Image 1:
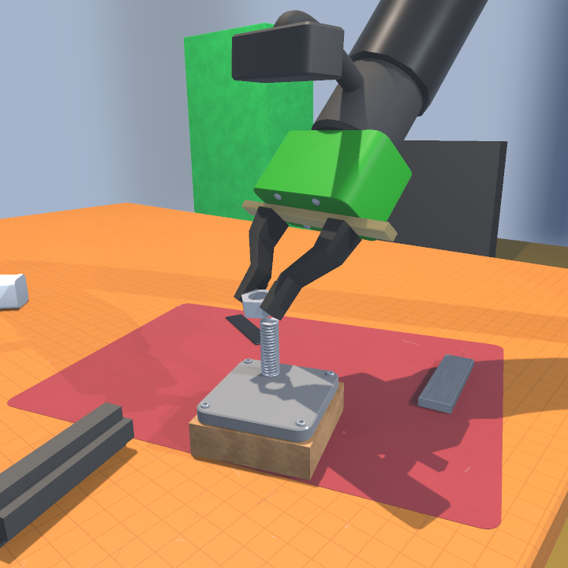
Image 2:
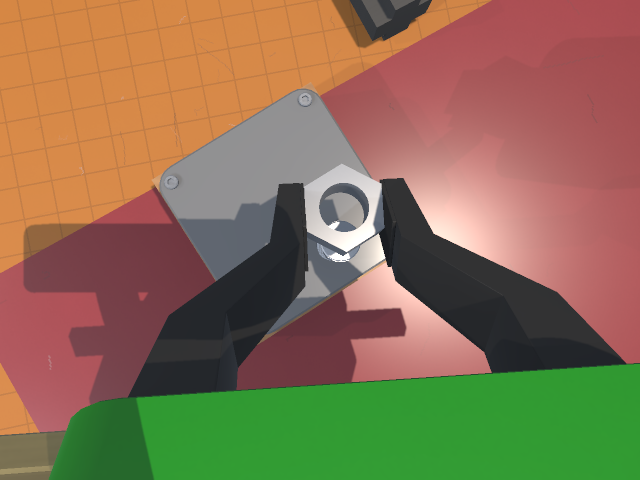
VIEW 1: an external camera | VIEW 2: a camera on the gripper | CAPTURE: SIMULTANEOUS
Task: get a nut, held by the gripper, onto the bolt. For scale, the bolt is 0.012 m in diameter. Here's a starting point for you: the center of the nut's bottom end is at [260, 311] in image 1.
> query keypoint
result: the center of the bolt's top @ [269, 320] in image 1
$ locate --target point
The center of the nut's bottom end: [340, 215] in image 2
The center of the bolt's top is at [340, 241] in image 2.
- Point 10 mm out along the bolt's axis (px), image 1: [268, 305]
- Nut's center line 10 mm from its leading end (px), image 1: [258, 296]
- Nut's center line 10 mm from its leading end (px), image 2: [344, 207]
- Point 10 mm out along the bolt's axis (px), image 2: [343, 239]
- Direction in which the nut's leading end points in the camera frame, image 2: [-0.04, 0.14, 0.99]
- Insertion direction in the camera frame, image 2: [-0.04, 0.03, 1.00]
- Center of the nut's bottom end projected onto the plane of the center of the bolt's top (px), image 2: [338, 217]
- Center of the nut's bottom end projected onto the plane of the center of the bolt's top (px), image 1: [260, 323]

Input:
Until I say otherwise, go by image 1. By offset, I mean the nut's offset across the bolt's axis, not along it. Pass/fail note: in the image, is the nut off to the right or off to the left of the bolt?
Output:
Off to the left

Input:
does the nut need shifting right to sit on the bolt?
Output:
yes

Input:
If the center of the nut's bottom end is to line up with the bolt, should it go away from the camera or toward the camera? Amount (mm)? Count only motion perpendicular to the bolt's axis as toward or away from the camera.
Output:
Away, 4 mm

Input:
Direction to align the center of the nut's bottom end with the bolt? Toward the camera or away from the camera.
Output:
Away

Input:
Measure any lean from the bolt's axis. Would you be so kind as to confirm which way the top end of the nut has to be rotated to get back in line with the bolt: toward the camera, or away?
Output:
Away

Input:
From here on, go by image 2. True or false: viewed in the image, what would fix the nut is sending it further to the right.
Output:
True

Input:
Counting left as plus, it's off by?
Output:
1 mm
